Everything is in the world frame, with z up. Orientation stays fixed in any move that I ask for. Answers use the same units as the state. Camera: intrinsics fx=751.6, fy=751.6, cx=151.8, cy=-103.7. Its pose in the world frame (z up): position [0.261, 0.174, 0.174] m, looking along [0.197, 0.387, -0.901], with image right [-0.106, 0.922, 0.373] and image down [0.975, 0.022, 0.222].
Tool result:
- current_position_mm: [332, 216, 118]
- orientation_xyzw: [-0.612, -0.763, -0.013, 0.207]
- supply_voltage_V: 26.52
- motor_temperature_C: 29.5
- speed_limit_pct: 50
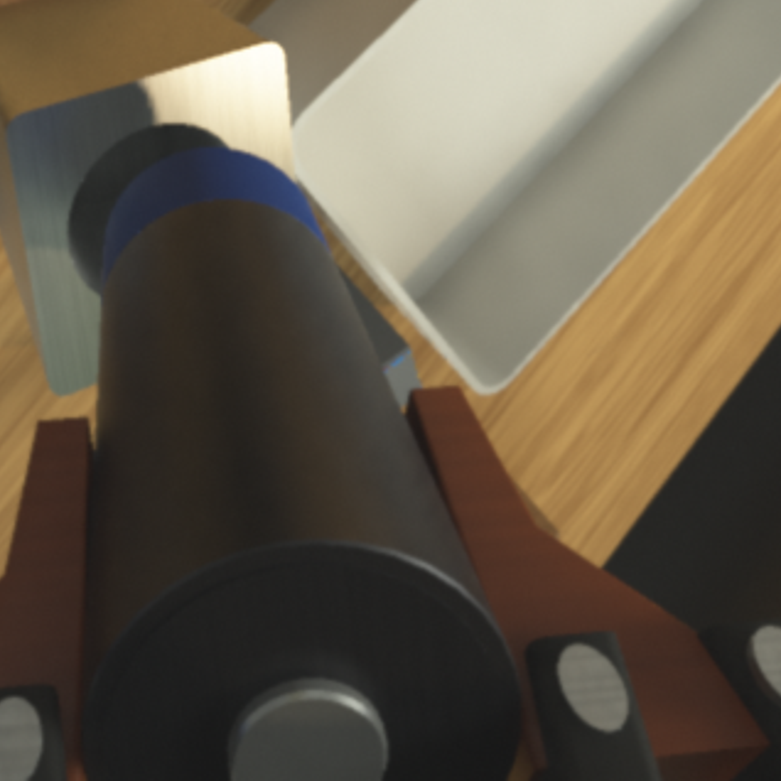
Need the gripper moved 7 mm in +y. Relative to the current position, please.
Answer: [0, 7, 0]
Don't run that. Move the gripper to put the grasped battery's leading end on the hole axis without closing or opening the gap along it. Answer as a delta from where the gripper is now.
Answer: [7, 1, 1]
